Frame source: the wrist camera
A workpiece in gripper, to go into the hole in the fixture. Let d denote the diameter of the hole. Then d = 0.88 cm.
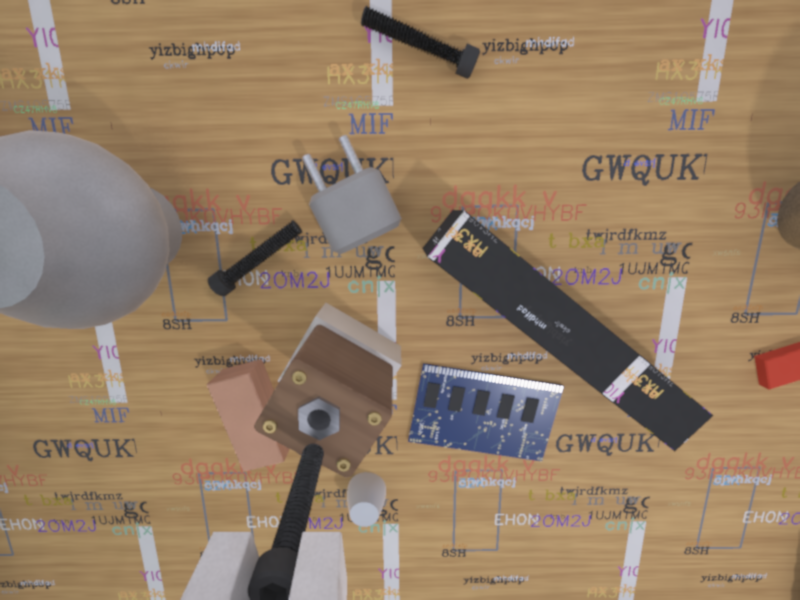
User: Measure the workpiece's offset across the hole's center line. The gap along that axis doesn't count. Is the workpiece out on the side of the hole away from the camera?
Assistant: Yes
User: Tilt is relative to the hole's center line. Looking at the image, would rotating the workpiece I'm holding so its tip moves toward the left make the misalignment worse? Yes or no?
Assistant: Yes
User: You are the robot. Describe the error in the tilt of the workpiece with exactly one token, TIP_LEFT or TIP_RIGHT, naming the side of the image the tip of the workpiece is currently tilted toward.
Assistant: TIP_LEFT
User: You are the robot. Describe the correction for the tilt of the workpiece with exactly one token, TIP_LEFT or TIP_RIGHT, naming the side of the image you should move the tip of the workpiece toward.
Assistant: TIP_RIGHT
